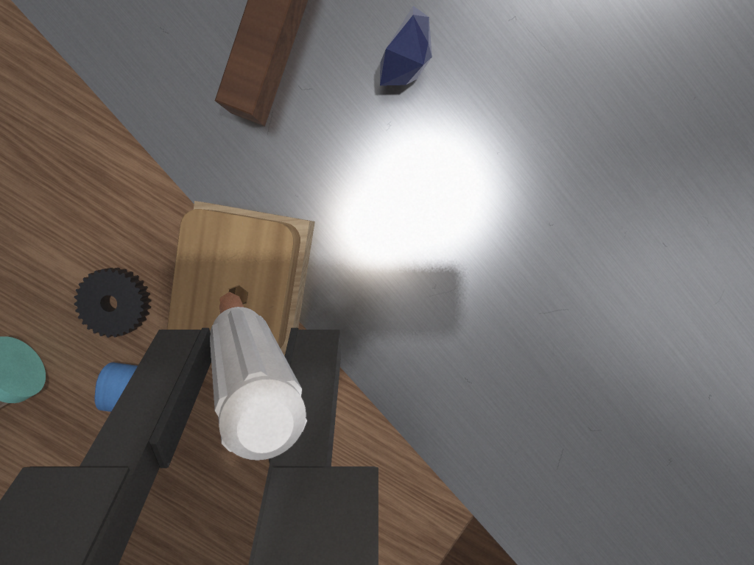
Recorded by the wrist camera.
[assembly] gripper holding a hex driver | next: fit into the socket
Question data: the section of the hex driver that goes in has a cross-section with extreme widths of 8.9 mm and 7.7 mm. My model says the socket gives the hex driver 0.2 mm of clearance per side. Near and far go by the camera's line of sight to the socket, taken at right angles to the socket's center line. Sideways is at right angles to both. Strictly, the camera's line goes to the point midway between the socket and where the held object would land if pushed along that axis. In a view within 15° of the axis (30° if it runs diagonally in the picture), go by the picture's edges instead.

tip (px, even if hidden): [229, 302]
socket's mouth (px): [237, 296]
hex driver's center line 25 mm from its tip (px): [233, 315]
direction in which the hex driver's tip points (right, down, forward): [-0.34, -0.16, 0.93]
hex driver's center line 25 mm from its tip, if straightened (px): [208, 312]
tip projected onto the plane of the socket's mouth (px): [237, 298]
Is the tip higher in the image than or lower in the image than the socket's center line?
lower
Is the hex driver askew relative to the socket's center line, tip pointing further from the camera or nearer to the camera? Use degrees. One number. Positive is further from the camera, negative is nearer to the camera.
17
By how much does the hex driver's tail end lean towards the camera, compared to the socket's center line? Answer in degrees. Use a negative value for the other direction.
17
